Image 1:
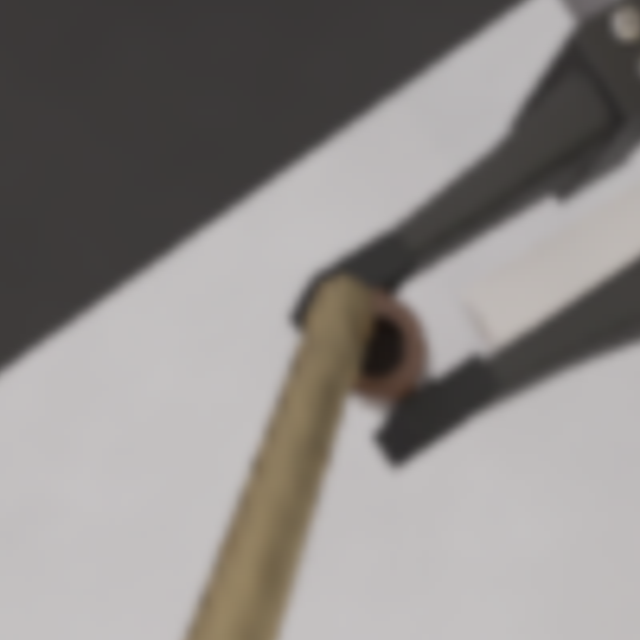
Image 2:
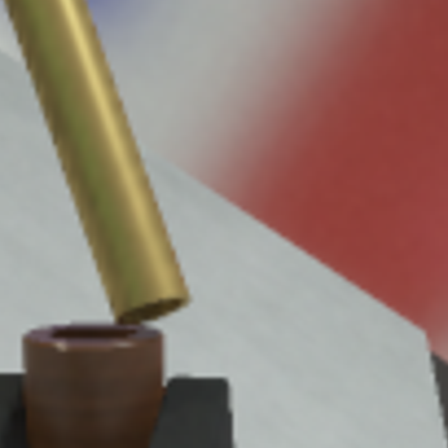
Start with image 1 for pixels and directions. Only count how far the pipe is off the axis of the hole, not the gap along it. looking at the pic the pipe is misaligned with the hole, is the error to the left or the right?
to the left

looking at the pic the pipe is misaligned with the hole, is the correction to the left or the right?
to the right

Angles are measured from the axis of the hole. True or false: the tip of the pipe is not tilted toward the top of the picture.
False

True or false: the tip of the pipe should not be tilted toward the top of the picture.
True

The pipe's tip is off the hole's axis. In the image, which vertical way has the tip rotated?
Up

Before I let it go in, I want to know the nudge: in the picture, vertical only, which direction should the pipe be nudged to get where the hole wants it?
Down

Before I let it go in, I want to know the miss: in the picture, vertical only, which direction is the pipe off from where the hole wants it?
Up

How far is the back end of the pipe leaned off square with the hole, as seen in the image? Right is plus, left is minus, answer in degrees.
-2.6°

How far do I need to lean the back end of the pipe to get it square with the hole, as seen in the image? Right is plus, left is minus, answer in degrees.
2.6°

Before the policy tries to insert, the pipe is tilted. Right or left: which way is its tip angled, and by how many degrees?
Right, 2.6 degrees
